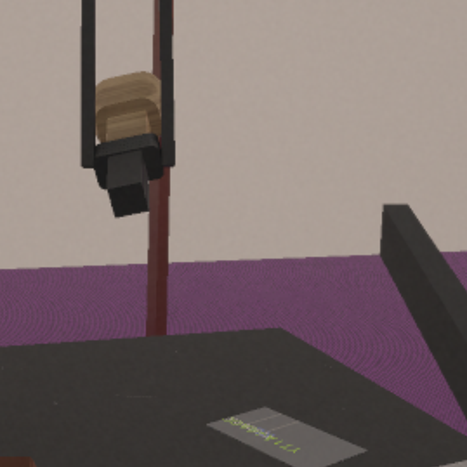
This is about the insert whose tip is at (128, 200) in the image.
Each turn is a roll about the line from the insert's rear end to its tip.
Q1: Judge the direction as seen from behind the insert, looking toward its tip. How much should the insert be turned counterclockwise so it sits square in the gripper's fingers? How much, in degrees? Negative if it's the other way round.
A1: 12

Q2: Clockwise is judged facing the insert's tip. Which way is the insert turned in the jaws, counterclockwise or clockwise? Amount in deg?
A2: 12 degrees counterclockwise

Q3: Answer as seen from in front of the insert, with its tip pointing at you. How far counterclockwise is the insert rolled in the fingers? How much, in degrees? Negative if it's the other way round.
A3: 12
